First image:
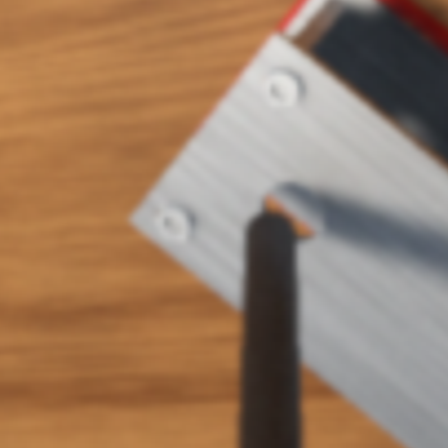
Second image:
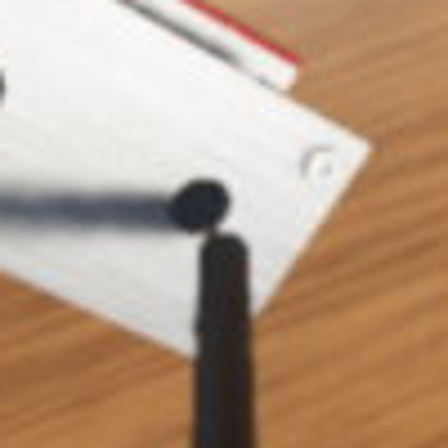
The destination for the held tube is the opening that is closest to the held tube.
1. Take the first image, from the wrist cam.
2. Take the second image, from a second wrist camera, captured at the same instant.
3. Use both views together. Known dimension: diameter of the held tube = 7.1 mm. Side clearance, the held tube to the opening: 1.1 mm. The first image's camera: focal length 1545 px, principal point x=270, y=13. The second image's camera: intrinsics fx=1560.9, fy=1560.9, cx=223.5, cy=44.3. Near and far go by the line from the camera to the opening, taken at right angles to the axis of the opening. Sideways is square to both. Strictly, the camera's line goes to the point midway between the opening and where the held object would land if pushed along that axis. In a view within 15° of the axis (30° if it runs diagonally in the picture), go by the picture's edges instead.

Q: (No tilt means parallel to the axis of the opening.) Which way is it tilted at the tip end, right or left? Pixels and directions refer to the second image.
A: right

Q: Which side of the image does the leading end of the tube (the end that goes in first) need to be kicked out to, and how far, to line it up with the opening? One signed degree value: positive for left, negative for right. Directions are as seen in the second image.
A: 15°

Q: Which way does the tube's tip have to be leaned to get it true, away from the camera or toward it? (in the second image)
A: Toward

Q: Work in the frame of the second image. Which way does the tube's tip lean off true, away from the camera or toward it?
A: Away

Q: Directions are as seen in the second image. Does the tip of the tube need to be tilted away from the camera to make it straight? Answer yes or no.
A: no

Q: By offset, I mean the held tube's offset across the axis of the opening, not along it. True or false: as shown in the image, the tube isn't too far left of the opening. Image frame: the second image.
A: False

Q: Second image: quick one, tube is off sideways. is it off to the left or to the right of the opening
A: to the left

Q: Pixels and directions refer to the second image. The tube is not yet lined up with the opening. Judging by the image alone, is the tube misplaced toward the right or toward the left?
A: Toward the left

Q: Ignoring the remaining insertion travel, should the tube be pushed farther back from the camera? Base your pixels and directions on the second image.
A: No.

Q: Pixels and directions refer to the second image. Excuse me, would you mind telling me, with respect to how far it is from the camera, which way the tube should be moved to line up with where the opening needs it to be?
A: Nearer the camera

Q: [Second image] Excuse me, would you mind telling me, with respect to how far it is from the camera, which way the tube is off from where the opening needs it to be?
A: Too far from the camera
